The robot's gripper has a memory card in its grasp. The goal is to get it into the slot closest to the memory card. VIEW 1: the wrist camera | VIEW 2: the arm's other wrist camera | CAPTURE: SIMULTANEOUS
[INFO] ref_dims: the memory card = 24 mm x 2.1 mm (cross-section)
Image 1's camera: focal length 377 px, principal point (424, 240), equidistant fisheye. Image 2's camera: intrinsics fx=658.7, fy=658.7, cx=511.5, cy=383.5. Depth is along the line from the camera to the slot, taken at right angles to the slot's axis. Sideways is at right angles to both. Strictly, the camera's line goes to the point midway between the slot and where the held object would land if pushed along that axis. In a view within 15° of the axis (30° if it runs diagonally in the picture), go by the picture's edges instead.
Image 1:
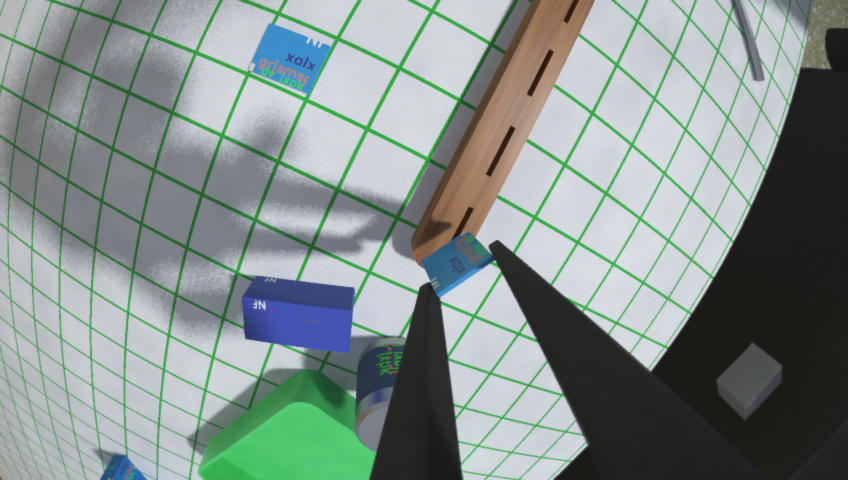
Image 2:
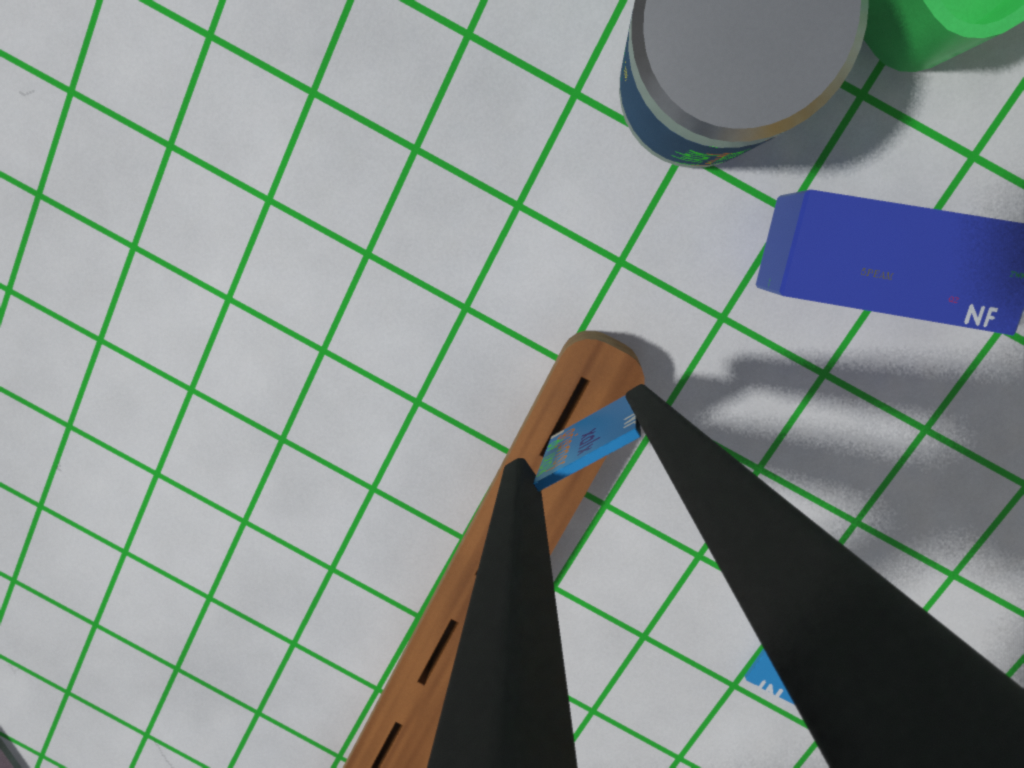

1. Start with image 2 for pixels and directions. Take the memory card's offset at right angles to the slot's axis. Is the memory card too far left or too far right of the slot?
right
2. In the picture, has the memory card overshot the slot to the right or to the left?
It has overshot to the right.
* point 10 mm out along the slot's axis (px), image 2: (562, 429)
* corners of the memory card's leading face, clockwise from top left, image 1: (420, 260), (467, 229), (469, 233), (423, 264)
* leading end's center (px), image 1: (445, 246)
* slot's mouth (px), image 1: (458, 231)
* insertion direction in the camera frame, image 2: [0.11, -0.22, 0.97]
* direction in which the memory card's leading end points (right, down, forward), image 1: [-0.18, -0.32, 0.93]
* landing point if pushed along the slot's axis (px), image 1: (441, 239)
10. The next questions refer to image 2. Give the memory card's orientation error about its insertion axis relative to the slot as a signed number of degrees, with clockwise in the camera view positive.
31°
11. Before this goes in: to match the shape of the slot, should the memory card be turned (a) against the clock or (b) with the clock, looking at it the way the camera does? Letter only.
a
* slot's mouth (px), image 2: (564, 418)
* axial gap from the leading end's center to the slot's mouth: 9.8 mm
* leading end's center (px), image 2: (594, 416)
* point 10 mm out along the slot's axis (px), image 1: (463, 238)
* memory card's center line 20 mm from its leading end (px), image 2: (589, 442)
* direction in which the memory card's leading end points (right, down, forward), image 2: [0.18, -0.23, 0.96]
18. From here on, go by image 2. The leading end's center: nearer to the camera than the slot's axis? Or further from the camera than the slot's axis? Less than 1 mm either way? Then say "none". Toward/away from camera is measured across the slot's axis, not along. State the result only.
nearer
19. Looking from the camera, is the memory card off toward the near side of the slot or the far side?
Near side
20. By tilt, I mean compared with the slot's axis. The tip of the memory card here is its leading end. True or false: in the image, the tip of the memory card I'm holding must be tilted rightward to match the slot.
False
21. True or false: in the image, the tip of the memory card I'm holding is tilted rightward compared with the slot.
True
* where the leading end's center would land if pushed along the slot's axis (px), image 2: (594, 406)
